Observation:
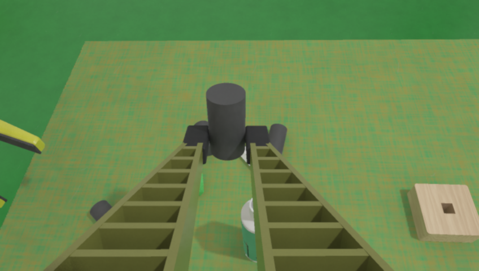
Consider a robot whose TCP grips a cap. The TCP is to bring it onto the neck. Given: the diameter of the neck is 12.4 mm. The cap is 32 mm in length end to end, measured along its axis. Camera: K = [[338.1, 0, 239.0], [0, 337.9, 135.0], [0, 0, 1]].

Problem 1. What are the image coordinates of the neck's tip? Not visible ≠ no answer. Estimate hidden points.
(259, 204)

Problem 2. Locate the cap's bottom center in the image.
(227, 148)

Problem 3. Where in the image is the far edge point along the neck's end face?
(258, 195)

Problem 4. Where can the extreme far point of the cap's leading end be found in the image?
(227, 137)

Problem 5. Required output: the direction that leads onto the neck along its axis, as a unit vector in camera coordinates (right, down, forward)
[0.04, 0.57, 0.82]

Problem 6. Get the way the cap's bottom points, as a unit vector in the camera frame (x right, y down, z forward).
[0.00, 0.76, 0.65]

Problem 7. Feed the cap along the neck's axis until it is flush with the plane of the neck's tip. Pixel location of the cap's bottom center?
(233, 196)

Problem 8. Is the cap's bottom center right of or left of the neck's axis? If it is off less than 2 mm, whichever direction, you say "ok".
Left

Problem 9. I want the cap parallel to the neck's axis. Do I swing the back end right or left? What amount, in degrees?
Left, 3 degrees

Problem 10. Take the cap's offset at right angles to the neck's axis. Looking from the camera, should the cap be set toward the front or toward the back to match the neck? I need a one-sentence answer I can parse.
It should be set toward the front.

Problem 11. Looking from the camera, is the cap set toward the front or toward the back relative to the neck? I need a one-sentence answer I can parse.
It is set toward the back.

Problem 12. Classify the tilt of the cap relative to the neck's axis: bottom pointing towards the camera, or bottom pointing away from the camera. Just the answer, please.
Towards
